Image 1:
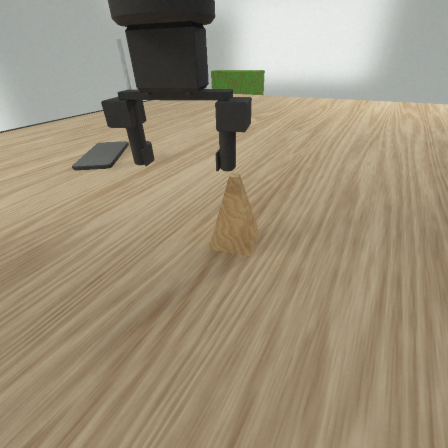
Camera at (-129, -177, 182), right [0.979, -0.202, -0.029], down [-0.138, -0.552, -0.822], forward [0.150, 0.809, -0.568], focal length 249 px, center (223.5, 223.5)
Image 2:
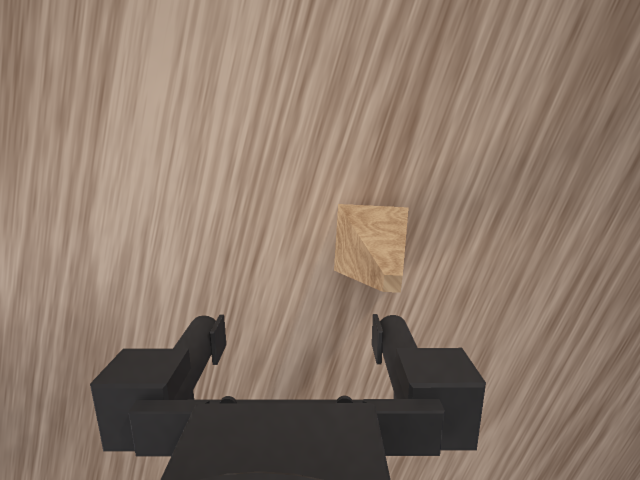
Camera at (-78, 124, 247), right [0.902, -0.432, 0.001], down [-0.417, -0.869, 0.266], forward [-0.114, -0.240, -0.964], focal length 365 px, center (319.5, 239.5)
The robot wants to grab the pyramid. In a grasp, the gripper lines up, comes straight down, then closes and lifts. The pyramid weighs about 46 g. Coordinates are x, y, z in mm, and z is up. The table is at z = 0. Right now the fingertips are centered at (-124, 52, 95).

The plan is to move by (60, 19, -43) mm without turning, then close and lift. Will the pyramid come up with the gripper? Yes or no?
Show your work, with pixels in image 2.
Open fingertips: (323, 218) and (447, 218)
Their height above the table: 52 mm
Way in: clear.
Between the pads: nothing. They close 6 mm to the side of it.
Answer: No
